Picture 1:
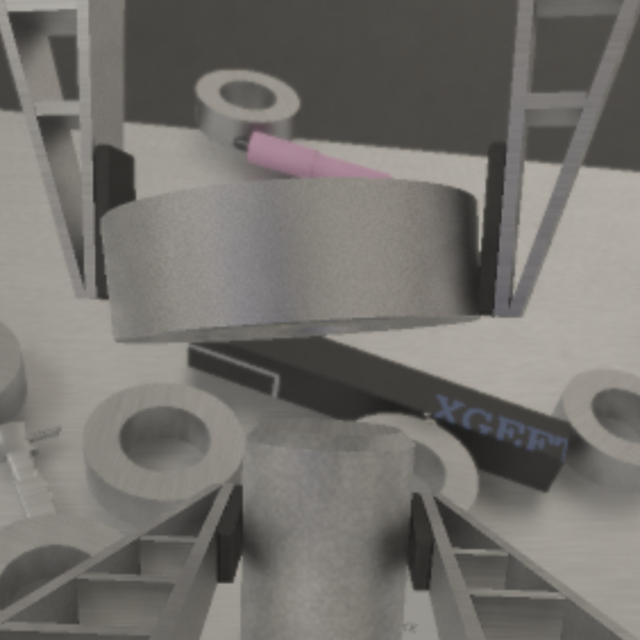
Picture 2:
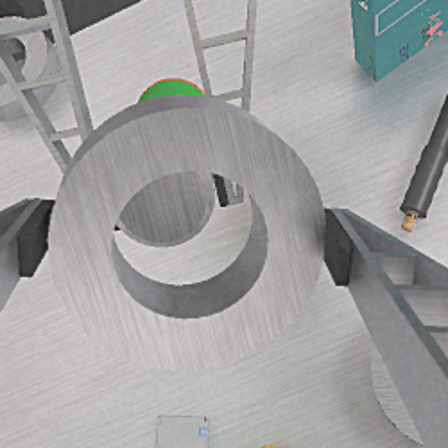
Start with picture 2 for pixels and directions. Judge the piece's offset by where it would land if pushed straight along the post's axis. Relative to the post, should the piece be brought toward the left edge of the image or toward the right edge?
It should be brought toward the left edge.

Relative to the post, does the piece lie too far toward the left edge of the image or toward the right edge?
It lies too far toward the right edge.

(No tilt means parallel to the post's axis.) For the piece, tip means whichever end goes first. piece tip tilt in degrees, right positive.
-6.5
